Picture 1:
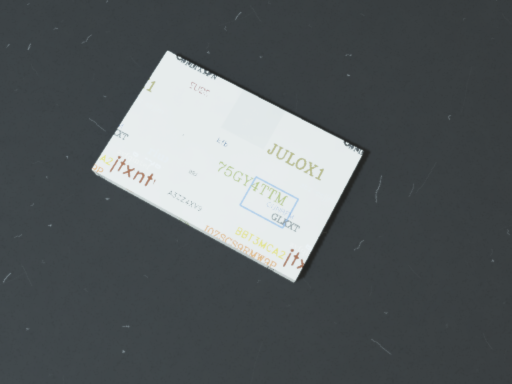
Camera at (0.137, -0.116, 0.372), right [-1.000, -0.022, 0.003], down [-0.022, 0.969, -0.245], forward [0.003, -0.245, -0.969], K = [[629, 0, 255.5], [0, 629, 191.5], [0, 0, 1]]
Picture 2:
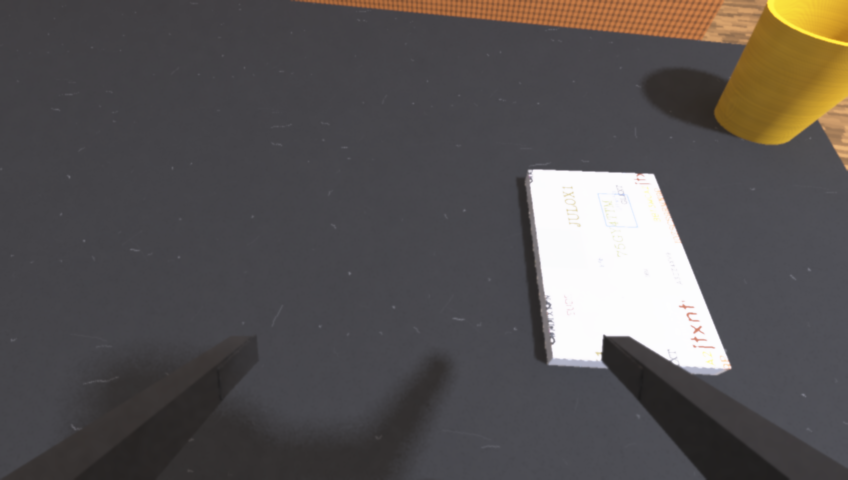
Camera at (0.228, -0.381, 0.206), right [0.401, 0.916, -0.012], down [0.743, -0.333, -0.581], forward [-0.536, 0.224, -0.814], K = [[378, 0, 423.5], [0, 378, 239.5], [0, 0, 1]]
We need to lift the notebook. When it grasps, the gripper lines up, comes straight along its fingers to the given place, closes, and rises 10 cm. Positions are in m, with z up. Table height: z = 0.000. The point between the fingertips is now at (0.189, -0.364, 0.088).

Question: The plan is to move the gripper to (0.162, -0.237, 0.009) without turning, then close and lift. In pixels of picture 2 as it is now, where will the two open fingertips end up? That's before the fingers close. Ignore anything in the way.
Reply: (512, 268) and (694, 268)

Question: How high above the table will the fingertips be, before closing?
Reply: 0.009 m

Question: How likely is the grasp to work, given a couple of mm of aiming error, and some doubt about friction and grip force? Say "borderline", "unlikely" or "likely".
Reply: likely

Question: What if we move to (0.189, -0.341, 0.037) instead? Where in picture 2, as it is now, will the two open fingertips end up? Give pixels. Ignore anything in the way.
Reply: (353, 367) and (601, 366)

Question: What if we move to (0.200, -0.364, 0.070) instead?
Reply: (283, 395) and (602, 395)

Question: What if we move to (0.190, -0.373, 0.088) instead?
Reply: (229, 361) and (579, 361)

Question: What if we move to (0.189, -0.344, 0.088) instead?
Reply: (320, 323) and (651, 322)

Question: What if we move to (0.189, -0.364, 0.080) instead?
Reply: (267, 356) and (592, 356)

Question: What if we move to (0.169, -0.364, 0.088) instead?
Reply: (248, 295) and (562, 294)

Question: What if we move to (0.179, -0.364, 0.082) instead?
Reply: (259, 328) and (575, 327)
